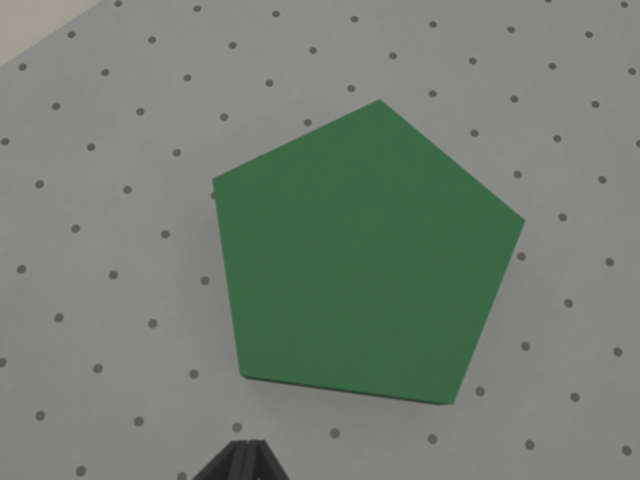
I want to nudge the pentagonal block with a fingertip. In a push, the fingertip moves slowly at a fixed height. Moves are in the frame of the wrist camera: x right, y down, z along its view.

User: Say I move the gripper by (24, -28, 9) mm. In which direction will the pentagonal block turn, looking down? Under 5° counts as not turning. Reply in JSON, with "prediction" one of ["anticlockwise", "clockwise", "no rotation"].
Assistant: {"prediction": "anticlockwise"}

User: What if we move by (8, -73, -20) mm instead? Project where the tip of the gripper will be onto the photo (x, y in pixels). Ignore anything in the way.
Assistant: (283, 2)

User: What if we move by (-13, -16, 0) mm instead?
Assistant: (173, 367)
